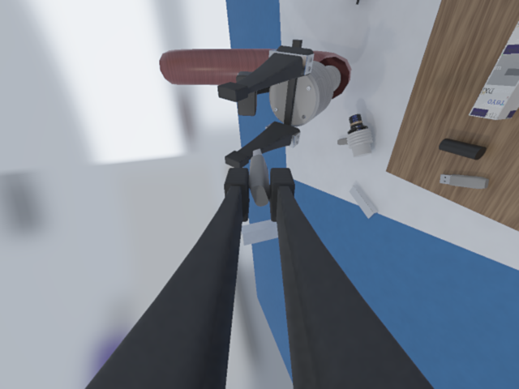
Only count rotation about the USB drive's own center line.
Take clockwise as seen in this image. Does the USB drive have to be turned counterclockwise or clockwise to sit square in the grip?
clockwise
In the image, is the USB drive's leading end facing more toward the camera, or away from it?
away
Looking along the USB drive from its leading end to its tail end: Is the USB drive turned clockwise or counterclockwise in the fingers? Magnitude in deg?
19° clockwise
